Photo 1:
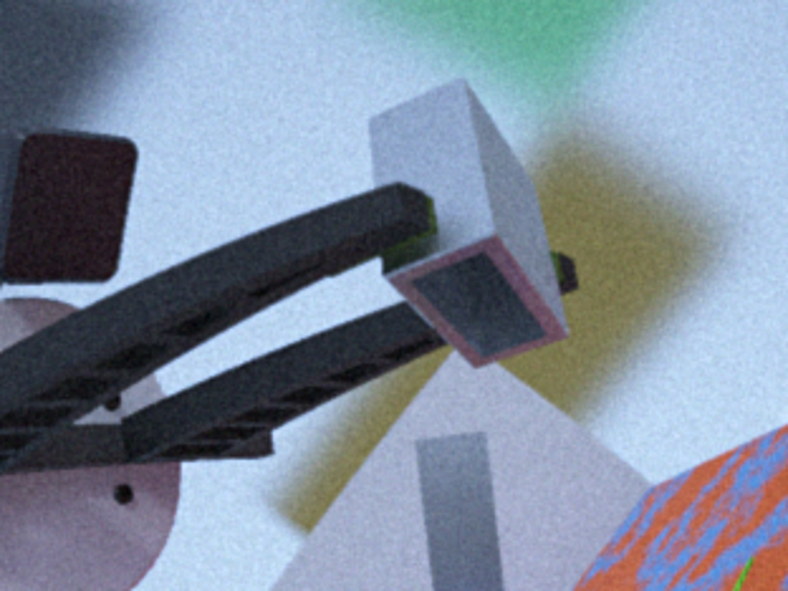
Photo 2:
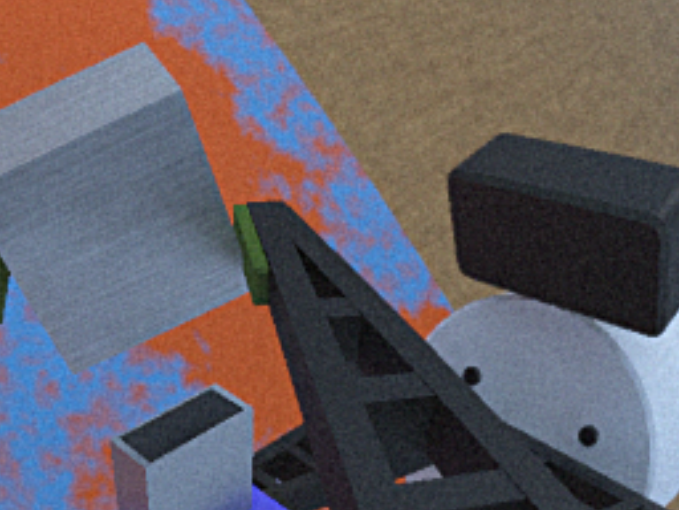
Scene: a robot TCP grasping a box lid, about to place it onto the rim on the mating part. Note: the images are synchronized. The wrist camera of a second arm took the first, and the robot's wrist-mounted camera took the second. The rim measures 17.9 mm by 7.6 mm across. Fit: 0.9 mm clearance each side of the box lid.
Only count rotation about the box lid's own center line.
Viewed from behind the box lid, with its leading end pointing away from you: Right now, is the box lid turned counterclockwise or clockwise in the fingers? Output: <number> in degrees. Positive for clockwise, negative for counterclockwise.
-13
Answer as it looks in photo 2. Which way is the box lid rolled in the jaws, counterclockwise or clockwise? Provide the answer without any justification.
Counterclockwise
